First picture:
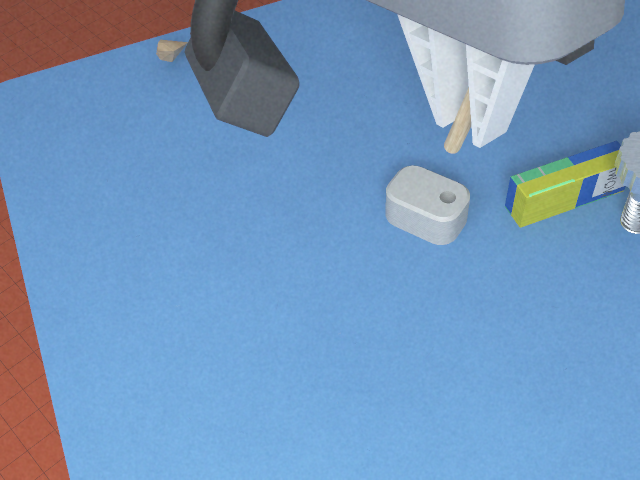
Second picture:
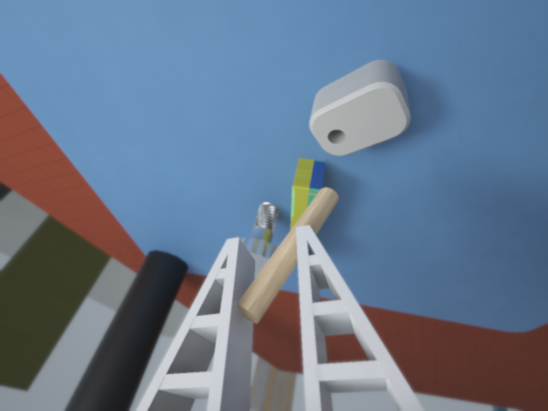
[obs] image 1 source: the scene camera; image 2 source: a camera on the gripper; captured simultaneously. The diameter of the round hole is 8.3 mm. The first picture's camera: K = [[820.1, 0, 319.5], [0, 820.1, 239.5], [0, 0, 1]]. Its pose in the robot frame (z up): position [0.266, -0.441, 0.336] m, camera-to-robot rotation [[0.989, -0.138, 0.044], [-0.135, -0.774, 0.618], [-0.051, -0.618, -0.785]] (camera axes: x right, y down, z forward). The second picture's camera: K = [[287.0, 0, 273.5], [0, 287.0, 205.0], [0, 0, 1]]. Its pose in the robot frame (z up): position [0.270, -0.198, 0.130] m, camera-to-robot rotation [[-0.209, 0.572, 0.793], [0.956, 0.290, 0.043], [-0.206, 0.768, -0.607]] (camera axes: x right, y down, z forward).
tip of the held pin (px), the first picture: (452, 145)
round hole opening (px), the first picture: (447, 197)
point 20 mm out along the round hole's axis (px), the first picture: (450, 170)
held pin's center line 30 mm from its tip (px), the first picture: (465, 117)
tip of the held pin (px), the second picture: (329, 195)
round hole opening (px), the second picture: (336, 136)
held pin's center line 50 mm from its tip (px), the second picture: (254, 302)
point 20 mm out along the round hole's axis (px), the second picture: (333, 166)
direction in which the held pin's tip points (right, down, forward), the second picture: [0.54, -0.64, 0.55]
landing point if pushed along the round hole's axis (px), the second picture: (336, 135)
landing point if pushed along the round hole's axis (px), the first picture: (446, 198)
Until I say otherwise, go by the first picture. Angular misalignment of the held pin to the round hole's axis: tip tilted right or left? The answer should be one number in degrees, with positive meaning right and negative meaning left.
-8
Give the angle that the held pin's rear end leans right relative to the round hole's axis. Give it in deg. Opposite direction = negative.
8
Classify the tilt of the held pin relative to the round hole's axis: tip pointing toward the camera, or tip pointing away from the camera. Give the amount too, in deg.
away, 19°
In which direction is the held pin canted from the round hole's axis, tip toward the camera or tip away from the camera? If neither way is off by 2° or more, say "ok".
away
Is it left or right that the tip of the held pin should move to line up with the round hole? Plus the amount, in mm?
0 mm
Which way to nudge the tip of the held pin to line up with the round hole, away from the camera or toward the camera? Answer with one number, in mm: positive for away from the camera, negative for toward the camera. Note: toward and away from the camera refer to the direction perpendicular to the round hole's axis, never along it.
1
